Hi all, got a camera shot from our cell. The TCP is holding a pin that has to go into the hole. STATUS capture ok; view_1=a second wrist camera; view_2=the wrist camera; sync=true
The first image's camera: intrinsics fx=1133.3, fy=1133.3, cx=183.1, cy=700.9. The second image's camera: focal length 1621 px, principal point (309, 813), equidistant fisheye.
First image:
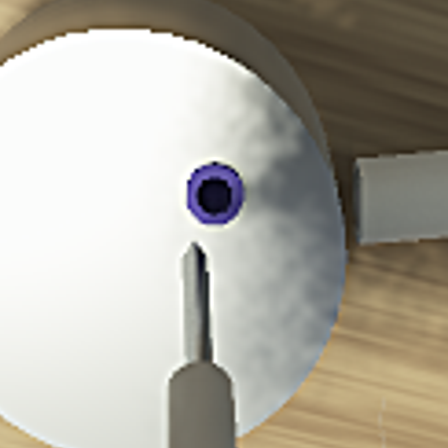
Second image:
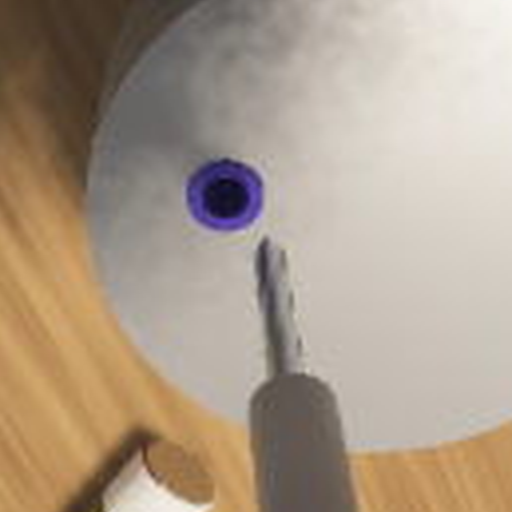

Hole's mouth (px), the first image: (214, 196)
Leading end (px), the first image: (194, 242)
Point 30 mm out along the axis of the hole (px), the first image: (214, 272)
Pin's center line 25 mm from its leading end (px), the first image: (197, 326)
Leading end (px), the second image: (265, 238)
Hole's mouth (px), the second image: (225, 198)
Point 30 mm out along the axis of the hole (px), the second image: (223, 326)
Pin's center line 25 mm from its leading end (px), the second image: (280, 335)
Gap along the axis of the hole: 10 mm
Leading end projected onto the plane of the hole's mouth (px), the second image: (265, 201)
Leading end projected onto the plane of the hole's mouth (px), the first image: (195, 219)
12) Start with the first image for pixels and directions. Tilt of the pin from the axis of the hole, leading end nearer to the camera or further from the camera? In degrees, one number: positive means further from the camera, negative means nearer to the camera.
-5
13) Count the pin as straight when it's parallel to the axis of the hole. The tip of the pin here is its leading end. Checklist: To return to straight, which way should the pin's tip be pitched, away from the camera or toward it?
The tip should be pitched 5° away from the camera.
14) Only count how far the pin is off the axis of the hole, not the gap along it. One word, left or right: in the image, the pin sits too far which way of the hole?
left
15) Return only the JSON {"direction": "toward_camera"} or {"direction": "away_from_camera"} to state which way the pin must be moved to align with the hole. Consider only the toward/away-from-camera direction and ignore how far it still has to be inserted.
{"direction": "toward_camera"}
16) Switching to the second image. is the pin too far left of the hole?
no
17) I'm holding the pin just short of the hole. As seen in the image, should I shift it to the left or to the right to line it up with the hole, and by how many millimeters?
To the left, 5 mm
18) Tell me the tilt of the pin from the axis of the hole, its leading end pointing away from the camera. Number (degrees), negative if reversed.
5
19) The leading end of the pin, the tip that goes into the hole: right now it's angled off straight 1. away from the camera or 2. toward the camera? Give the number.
1
